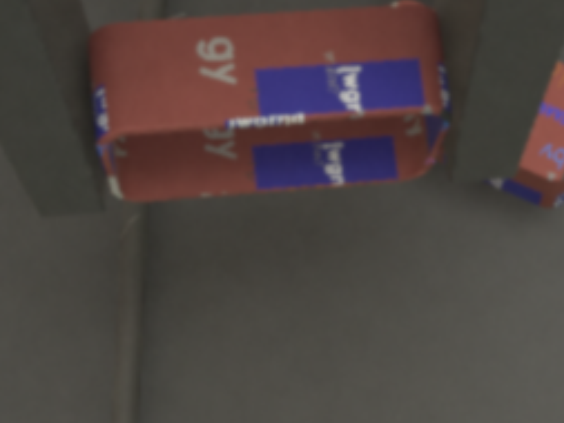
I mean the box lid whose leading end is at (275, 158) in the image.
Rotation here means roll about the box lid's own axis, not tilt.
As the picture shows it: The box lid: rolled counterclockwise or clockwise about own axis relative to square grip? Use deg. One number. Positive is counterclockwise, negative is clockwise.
-5
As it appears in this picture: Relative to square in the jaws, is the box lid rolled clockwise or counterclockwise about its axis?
Clockwise
